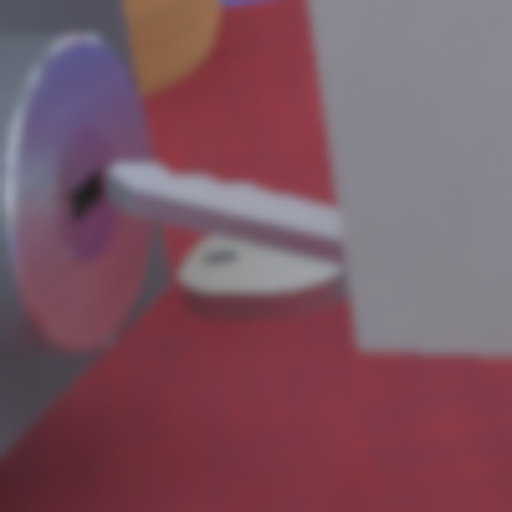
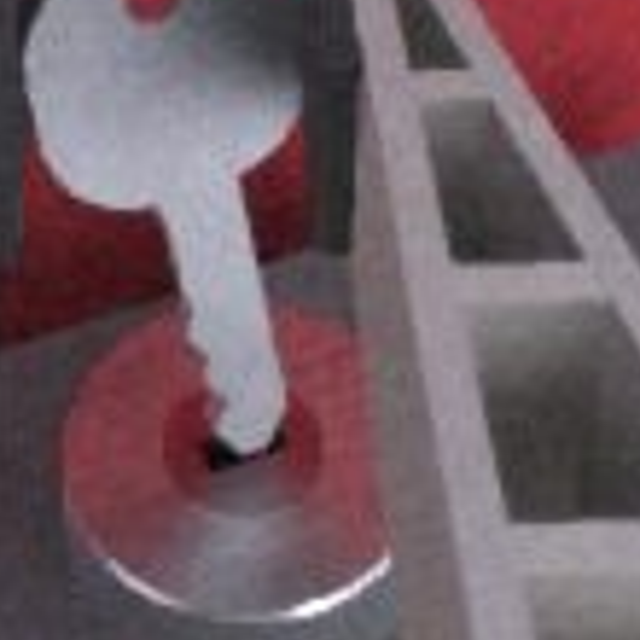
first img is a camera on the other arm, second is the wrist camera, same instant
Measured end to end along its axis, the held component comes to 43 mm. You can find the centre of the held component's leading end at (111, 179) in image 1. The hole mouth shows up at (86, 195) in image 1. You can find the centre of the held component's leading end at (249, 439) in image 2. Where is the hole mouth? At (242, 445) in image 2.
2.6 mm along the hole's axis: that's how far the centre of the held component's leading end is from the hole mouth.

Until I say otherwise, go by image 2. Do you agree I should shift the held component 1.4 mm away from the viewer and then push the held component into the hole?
Not yet. Swing the held component's rear end 10° to the right and 12° toward the viewer, pivoting on its tip. Then make that move, and slide it straight in.
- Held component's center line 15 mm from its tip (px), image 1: (272, 219)
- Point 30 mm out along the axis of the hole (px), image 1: (401, 202)
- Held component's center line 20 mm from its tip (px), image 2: (198, 218)
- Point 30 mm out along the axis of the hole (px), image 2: (241, 166)
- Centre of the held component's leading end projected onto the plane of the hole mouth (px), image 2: (249, 461)
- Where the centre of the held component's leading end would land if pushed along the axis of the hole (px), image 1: (84, 179)

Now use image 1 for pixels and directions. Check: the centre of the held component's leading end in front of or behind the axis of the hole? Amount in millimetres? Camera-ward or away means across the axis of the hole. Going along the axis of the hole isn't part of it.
0.5 mm in front
